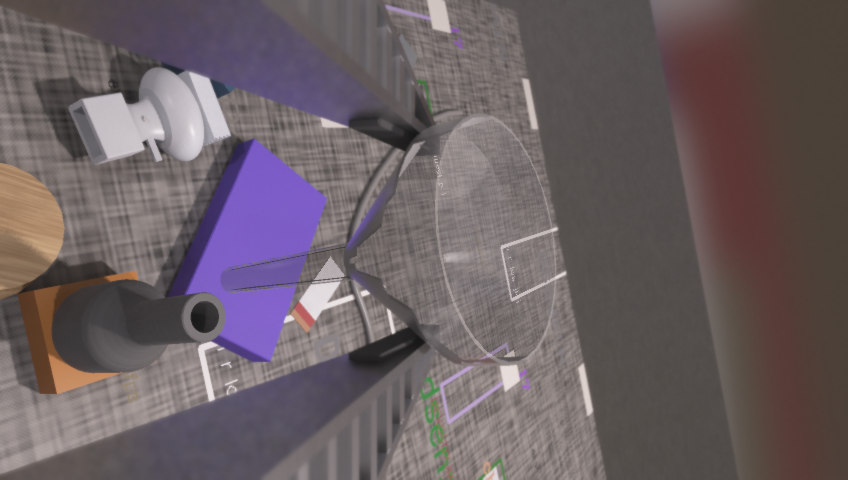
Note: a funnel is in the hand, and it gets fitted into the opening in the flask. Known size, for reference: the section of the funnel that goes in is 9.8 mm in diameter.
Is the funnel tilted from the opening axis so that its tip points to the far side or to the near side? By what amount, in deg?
near side, 2°
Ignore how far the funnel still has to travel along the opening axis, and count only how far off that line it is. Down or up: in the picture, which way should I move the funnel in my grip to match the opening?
down
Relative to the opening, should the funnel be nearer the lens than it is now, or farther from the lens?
Farther
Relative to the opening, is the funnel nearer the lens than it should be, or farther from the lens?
Nearer
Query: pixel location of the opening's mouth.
(205, 316)
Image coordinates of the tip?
(231, 280)
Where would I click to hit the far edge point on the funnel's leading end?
(241, 278)
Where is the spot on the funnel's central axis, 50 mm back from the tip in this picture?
(356, 260)
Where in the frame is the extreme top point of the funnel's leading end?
(229, 267)
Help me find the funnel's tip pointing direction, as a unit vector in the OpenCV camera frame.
[-0.82, 0.14, 0.56]
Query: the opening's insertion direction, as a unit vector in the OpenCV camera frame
[-0.80, 0.14, 0.59]
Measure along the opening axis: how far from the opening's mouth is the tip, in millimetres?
27.1 mm
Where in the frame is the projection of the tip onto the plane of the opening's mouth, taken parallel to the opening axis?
(180, 288)
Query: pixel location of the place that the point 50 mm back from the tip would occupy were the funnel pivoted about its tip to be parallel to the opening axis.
(352, 260)
